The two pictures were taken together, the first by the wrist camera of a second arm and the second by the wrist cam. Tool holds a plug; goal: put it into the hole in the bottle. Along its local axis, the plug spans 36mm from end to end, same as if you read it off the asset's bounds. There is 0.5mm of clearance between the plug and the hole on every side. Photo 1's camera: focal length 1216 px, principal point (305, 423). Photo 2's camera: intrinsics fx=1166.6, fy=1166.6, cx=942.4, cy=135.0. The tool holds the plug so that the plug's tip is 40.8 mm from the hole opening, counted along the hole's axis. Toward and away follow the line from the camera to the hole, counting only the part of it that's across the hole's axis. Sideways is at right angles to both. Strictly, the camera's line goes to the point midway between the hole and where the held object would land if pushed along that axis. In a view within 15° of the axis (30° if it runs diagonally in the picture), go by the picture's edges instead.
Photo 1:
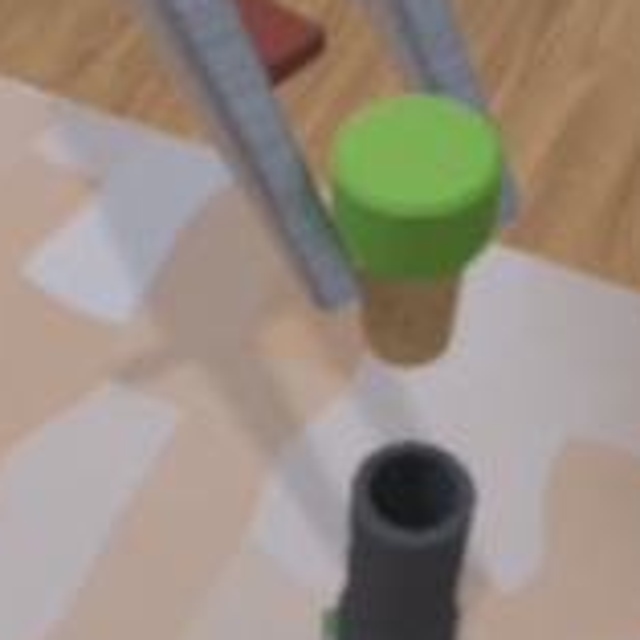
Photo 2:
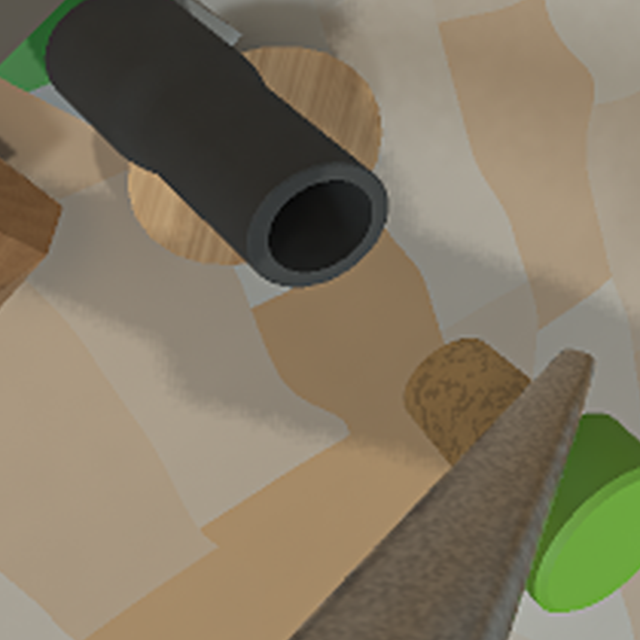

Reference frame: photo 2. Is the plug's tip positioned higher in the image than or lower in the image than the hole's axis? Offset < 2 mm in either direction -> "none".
Lower
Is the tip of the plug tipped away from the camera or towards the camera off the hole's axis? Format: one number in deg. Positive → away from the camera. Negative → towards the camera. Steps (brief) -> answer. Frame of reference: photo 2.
If it were straight, the plug would be seen about 49° from end-on
It's seen about 51° from end-on
Its rear end leans 51 - 49 = 2° away from the camera, so its tip points towards the camera
Final answer: -2
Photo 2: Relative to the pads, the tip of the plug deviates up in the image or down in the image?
Up
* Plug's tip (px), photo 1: (407, 332)
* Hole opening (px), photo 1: (413, 491)
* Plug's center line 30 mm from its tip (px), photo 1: (414, 183)
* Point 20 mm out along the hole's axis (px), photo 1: (422, 423)
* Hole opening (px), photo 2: (322, 226)
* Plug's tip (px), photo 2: (449, 378)
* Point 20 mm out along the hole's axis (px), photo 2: (392, 288)
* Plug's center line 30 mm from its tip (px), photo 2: (584, 513)
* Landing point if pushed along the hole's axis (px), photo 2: (298, 240)
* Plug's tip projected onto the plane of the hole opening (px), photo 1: (392, 484)
